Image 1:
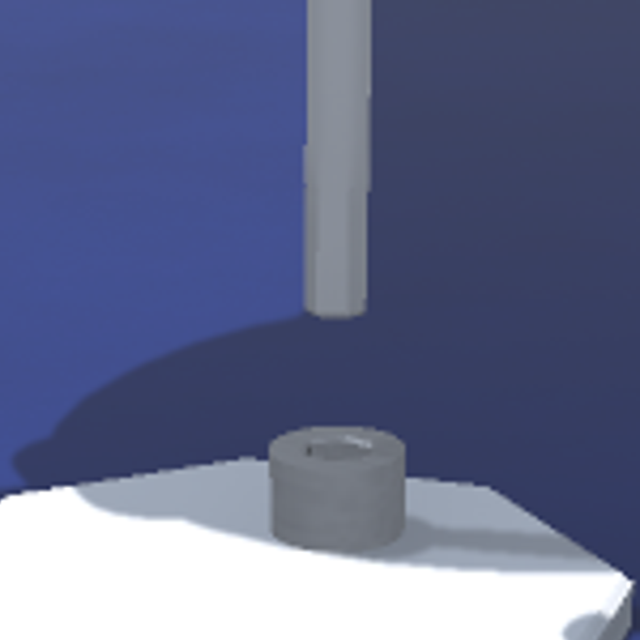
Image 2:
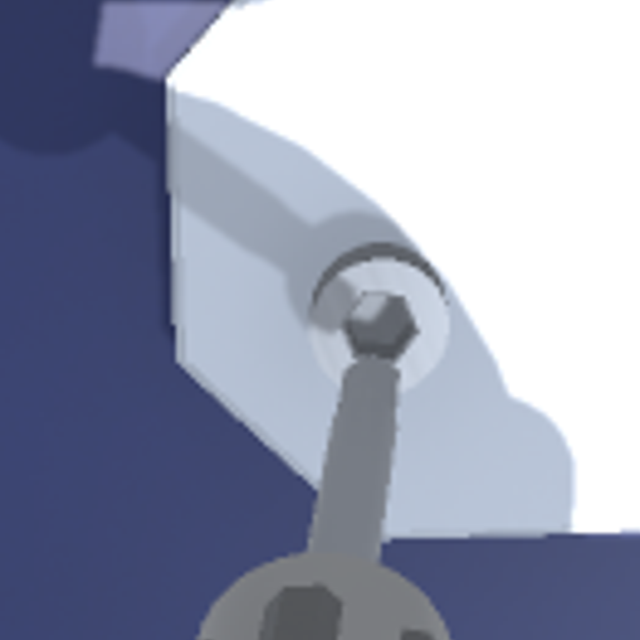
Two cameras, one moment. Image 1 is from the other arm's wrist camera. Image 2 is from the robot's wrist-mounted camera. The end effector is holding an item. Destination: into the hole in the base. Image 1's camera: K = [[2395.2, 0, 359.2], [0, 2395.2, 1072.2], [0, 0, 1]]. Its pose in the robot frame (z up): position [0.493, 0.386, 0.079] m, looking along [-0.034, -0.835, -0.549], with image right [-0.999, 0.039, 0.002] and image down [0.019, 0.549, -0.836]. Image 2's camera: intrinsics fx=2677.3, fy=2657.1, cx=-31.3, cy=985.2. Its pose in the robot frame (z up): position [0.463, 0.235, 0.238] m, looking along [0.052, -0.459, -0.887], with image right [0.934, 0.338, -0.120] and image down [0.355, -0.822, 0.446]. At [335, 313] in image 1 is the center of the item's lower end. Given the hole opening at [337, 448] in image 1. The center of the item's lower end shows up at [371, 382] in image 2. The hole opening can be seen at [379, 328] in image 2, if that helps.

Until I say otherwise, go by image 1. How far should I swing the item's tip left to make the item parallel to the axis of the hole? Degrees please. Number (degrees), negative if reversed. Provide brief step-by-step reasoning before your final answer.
Tip at [335, 313]
20 mm back along its center line: [339, 49]
If it were straight, that would be at [334, 53]
The difference has a component of 4.7 px right
At about 12.82 px/mm, that's 4.7 / 12.82 = 0.4 mm
Its rear end leans asin(0.4 / 20) = 1° that way, so its tip points left
Answer: -1

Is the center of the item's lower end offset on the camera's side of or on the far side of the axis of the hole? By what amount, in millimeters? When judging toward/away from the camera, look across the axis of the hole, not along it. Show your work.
Image 1: tip at [335, 313], hole at [337, 448]
Image 2: tip at [371, 382], hole at [379, 328]
Let g be the gap along the axis, d the offset away from image 1's camera, and s the offset to the right in image 1
s ≈ -0.1 mm
In image 1 it looks 10.7 mm out along the axis: 0.95 g + 0.32 d = 10.7
In image 2 it looks 4.2 mm out along the axis: 0.22 g + 0.85 d - 0.48 s = 4.2
Solving: g = 10.5 mm, d = 2.2 mm
Answer: Far side, 2.2 mm

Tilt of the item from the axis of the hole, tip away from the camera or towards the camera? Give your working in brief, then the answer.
If it were straight, the item would be seen about 74° from end-on
It's seen about 81° from end-on
Its rear end leans 81 - 74 = 7° away from the camera, so its tip points towards the camera
Answer: Towards

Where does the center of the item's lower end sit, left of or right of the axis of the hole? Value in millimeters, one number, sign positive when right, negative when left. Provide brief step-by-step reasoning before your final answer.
Tip at [335, 313], hole at [337, 448]
Gap along the axis ≈ 10.6 mm
Pushed straight in, it lands at [335, 440]
Its miss has a component of 1.7 px left
Scale that way ≈ 11.88 px/mm
Offset = 1.7 / 11.88 = 0.1 mm
Answer: -0.1
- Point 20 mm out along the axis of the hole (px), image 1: [336, 201]
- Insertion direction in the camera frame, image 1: [0.00, 0.84, 0.55]
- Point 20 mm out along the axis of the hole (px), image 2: [383, 387]
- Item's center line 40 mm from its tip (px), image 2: [337, 588]
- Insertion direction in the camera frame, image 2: [0.12, -0.45, 0.89]
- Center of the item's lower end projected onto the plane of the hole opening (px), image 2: [370, 352]

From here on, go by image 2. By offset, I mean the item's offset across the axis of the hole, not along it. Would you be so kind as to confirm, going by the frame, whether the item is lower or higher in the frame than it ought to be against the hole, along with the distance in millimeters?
Lower, 2.0 mm

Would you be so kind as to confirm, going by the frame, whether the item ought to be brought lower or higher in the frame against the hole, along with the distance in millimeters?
Higher, 2.0 mm

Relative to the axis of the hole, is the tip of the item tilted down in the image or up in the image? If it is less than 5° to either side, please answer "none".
Up
